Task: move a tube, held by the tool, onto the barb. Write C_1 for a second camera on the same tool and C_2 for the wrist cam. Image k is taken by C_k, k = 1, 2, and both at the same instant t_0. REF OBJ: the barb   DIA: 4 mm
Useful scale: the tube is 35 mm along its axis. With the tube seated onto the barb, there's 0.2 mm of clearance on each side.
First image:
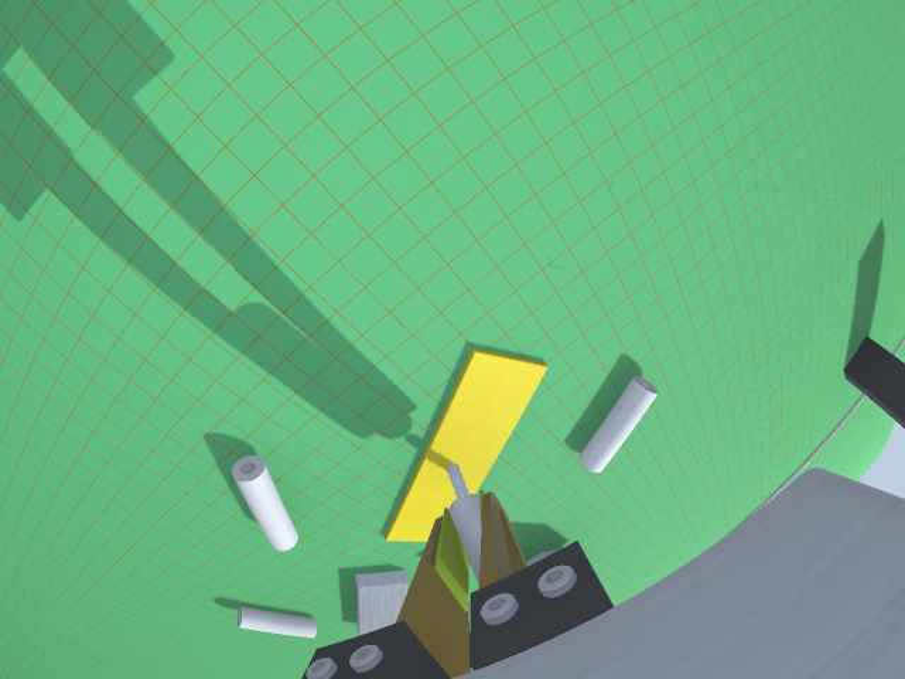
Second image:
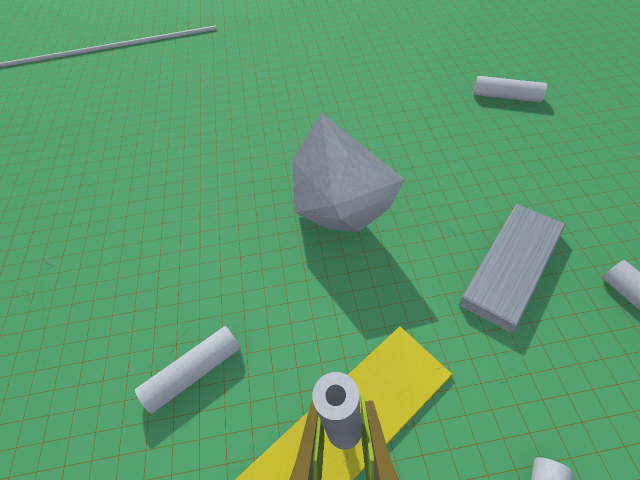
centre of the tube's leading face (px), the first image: (465, 505)
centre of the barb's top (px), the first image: (464, 498)
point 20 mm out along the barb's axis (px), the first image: (485, 554)
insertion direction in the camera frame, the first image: [-0.27, -0.50, 0.82]
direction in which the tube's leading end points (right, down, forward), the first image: [-0.30, -0.48, 0.82]
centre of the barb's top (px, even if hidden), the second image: (344, 426)
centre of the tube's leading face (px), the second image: (344, 430)
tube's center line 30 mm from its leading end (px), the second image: (337, 401)
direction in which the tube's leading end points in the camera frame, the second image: [0.10, 0.59, 0.80]
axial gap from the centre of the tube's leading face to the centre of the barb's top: 3.6 mm
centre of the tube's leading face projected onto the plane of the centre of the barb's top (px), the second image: (344, 432)
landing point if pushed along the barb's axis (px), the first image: (462, 495)
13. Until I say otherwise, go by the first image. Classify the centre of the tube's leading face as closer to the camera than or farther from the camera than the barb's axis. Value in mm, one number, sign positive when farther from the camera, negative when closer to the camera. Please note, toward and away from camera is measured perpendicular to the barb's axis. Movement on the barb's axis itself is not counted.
-1.7
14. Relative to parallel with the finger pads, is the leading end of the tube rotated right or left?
left
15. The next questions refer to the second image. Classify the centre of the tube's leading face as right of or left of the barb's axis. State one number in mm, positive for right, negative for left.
-0.1
